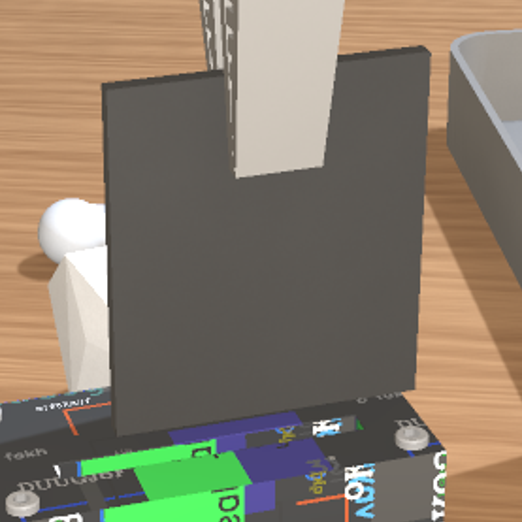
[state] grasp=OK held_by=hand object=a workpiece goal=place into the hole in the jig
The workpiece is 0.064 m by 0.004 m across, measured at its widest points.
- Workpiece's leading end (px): (265, 408)
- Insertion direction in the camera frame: [0.03, 0.89, 0.46]
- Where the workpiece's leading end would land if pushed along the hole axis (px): (265, 450)
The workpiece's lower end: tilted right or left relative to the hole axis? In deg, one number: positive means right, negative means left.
-1
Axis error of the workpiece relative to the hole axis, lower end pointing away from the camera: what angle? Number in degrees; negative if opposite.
0
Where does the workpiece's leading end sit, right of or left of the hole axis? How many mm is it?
11 mm right
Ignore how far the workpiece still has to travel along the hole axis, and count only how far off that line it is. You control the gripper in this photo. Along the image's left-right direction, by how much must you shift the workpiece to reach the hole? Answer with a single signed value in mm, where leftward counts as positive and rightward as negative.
+11 mm
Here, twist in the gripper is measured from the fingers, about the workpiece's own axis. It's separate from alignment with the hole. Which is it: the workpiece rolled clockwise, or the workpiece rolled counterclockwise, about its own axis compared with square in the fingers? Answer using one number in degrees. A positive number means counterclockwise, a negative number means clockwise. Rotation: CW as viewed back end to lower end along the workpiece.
1
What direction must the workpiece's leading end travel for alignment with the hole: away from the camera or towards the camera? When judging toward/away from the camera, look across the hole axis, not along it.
Away
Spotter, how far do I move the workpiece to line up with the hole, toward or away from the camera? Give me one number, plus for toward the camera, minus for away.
-2 mm
